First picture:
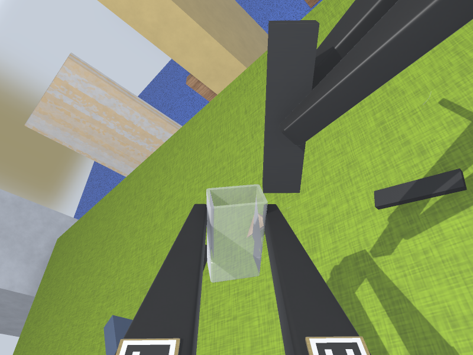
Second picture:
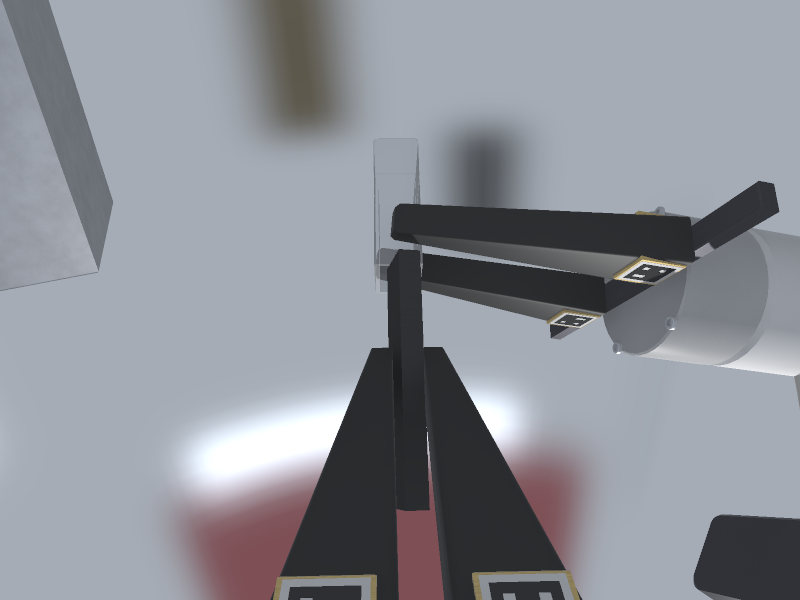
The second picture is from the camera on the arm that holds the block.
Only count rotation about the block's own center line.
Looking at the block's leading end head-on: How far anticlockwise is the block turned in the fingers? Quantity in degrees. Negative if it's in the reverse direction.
12.0
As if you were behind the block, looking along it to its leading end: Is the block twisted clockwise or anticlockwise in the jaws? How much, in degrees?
12.0 degrees clockwise
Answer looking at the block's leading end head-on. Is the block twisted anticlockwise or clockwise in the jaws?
anticlockwise
